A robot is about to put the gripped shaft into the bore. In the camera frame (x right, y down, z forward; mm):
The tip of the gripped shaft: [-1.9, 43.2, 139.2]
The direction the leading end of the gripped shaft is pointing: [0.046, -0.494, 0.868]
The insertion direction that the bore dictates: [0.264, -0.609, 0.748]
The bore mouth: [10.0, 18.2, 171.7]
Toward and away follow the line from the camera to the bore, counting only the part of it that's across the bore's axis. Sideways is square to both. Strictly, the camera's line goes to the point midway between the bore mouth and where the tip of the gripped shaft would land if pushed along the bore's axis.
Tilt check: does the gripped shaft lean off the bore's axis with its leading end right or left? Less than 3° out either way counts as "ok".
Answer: left
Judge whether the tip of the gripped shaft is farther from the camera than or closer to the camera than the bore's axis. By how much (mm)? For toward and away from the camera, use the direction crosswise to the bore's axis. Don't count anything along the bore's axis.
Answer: 0.9 mm closer
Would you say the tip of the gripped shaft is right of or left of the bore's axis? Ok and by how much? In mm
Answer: 0.9 mm left
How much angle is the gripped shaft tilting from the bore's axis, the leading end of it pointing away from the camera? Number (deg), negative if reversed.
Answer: 12
